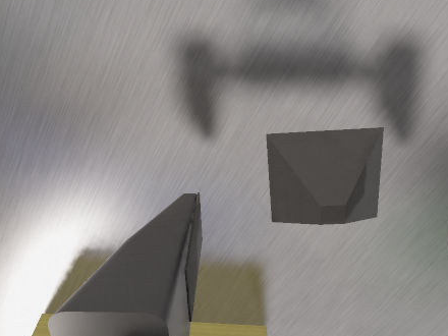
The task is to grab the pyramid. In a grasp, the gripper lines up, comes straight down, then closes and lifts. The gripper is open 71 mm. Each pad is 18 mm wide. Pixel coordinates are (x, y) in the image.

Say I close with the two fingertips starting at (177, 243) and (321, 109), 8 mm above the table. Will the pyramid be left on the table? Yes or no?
Yes
